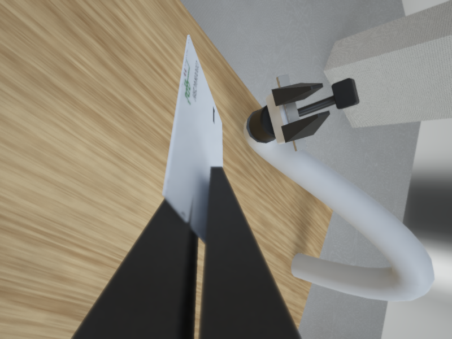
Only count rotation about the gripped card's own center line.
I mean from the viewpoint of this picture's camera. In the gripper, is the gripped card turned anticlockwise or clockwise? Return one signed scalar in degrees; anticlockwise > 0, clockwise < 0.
15

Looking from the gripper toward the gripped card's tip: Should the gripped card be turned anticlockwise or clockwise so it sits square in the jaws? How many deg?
15° clockwise

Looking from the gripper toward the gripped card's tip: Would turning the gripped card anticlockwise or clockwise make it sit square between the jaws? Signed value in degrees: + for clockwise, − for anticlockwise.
15

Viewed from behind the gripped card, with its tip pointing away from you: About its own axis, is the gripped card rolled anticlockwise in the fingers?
yes
